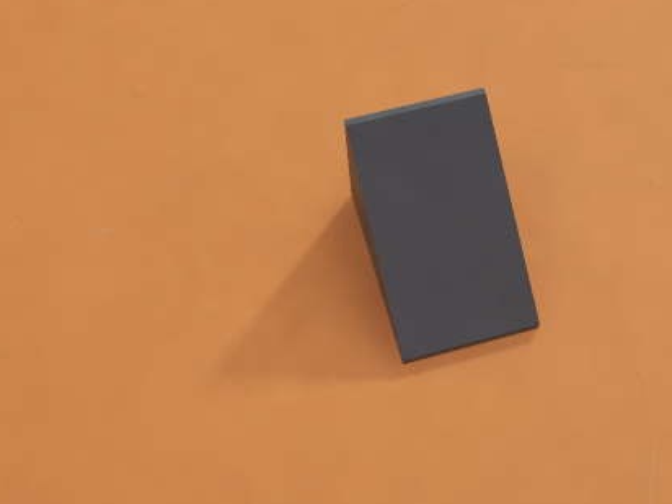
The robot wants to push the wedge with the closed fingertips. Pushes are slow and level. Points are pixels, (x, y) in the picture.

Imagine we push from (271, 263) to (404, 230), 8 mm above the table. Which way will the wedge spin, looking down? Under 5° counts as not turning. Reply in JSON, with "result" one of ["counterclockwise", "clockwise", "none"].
{"result": "none"}
